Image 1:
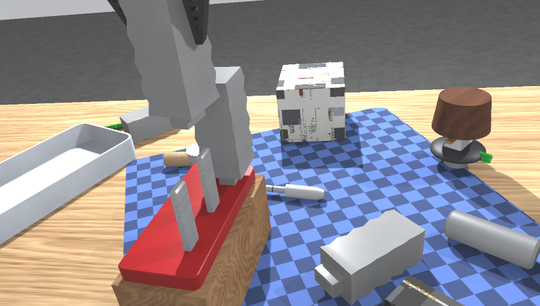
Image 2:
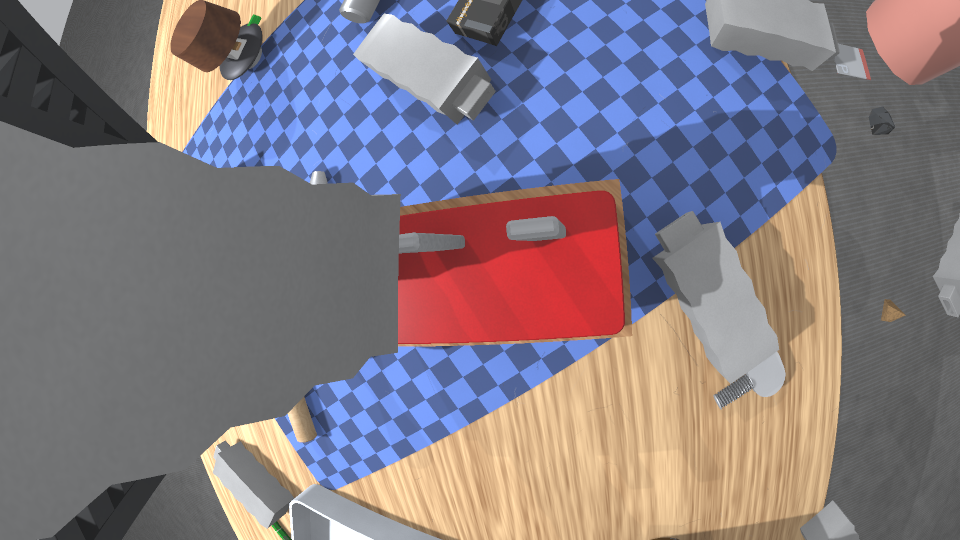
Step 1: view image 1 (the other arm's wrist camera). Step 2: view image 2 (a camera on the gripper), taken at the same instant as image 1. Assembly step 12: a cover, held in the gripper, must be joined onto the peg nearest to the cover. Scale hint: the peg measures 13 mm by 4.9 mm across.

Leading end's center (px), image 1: (188, 121)
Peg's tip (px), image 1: (202, 151)
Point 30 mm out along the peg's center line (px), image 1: (193, 107)
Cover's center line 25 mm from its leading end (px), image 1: (180, 82)
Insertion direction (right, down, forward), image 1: [0.10, 0.86, 0.50]
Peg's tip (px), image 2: (395, 243)
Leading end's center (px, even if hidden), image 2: (354, 266)
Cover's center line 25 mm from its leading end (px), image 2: (275, 275)
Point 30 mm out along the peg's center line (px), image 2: (328, 244)
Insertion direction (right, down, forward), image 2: [0.26, -0.07, 0.96]
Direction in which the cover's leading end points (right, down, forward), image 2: [0.26, -0.07, 0.96]
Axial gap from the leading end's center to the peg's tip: 20.8 mm
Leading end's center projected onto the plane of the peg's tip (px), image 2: (396, 262)
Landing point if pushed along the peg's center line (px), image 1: (195, 151)
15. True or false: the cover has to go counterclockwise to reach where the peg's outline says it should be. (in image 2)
True.
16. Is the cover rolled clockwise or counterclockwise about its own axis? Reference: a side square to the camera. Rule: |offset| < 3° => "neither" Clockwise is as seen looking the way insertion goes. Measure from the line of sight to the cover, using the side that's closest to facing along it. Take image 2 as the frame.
Clockwise
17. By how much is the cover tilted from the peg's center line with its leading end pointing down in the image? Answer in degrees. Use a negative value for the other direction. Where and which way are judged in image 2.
0
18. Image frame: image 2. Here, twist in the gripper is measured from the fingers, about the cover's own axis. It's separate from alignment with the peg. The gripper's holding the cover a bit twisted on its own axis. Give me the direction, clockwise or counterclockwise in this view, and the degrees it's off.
Clockwise, 8°
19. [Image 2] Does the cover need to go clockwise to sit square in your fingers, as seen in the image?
No
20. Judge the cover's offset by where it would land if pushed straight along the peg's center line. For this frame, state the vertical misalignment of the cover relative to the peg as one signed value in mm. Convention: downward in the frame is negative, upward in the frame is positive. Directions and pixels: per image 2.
-4.9 mm
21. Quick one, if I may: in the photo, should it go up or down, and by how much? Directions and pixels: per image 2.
Up, 4.9 mm
